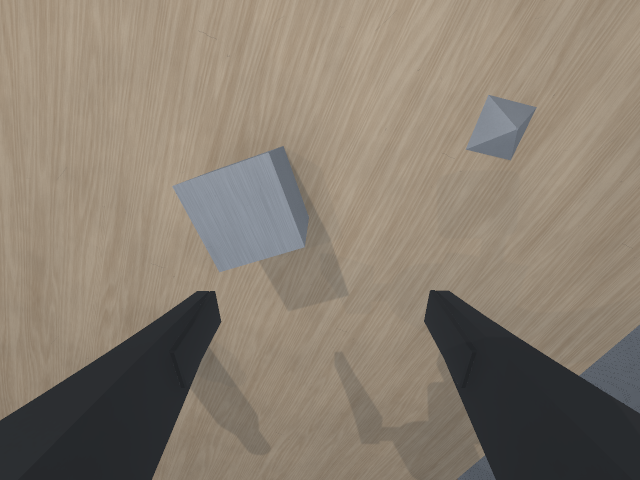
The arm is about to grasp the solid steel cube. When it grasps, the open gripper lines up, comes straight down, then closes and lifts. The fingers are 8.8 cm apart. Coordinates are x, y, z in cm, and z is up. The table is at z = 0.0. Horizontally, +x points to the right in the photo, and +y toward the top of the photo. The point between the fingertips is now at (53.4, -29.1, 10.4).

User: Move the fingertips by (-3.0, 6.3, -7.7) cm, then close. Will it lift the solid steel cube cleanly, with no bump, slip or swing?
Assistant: No.
